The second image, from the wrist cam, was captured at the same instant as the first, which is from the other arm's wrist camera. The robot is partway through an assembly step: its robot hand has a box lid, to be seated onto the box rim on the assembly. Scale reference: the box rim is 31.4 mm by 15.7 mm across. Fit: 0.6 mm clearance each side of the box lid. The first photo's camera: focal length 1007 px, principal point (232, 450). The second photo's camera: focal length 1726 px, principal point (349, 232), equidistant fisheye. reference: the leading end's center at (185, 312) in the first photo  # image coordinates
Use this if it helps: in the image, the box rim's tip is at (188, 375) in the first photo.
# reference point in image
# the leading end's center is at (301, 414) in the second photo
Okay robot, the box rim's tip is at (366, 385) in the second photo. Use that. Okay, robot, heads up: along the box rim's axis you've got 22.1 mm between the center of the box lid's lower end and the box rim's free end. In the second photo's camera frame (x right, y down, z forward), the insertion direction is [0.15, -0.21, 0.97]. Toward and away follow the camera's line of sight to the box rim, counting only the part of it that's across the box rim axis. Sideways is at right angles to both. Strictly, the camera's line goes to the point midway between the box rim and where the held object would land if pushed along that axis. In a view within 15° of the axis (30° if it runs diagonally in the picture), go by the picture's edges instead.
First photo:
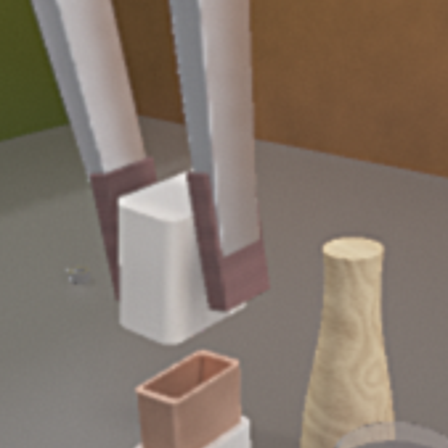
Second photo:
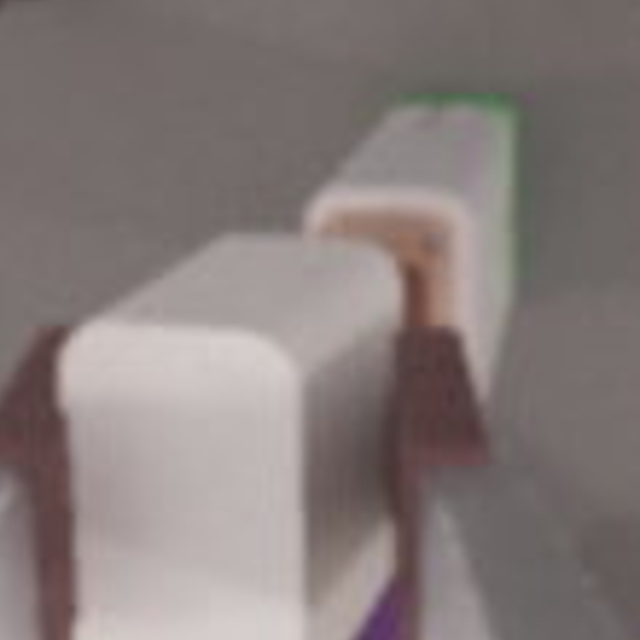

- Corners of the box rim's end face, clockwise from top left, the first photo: (132, 390), (200, 349), (242, 361), (175, 404)
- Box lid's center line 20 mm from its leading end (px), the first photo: (186, 245)
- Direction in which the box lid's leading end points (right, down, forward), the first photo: [-0.05, 0.82, 0.58]
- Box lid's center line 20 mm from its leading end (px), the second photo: (238, 482)
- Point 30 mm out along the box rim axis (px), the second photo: (322, 478)
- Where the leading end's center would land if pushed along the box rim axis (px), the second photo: (336, 352)
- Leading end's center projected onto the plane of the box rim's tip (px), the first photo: (189, 383)

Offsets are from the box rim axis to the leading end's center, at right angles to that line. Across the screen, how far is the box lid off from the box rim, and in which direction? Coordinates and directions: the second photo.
4.6 mm to the left

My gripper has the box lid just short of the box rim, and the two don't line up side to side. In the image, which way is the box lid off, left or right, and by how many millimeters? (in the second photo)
Left, 4.6 mm

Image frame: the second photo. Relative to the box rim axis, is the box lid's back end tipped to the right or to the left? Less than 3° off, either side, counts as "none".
Left

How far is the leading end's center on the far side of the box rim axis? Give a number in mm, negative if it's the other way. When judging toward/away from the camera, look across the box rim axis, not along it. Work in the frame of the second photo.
-1.8

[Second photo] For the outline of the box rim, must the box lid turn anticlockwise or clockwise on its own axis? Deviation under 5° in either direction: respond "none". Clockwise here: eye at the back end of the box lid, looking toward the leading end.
none
